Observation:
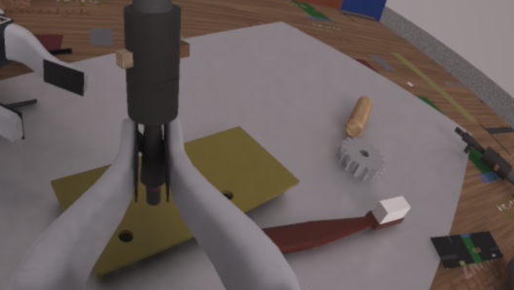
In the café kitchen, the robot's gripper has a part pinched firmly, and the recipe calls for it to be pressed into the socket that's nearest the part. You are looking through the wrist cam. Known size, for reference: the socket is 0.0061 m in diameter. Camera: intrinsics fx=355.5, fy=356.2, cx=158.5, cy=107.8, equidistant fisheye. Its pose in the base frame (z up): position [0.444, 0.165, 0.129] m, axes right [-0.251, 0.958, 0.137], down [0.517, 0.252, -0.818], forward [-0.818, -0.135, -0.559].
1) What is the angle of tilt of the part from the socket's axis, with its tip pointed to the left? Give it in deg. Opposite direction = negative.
-8
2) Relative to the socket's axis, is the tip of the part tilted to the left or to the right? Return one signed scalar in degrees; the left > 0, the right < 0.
-8
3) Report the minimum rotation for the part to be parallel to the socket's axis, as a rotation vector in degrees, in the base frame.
[-9, 2, 0]
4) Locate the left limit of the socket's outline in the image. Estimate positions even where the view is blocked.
(118, 234)
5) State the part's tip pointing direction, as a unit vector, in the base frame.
[0.04, 0.15, -0.99]
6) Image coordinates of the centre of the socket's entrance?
(125, 236)
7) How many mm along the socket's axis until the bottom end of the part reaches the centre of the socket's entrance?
20.2 mm
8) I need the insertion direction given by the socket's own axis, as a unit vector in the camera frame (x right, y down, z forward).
[-0.14, 0.82, 0.56]
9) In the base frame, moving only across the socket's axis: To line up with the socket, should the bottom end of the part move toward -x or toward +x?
+x
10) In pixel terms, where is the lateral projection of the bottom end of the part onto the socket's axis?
(129, 203)
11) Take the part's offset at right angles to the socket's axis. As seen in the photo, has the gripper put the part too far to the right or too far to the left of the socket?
It has put it too far to the right.
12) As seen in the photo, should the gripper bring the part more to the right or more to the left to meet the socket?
It should bring it more to the left.
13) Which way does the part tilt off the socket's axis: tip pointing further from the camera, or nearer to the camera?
Nearer
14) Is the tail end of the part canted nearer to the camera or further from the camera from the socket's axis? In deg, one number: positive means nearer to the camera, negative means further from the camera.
-4
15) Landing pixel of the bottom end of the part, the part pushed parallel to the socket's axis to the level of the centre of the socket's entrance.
(147, 232)
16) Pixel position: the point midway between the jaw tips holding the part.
(151, 131)
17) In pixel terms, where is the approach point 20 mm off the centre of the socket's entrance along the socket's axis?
(129, 204)
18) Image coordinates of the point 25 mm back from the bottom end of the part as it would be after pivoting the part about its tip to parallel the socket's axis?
(163, 149)
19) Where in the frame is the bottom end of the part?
(153, 200)
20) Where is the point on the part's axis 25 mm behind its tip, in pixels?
(153, 144)
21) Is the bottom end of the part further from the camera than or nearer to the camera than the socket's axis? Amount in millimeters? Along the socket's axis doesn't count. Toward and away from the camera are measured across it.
Further, 3.3 mm
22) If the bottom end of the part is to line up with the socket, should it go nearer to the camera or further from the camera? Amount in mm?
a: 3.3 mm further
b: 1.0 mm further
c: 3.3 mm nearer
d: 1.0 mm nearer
c
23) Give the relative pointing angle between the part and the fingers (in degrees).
90 deg
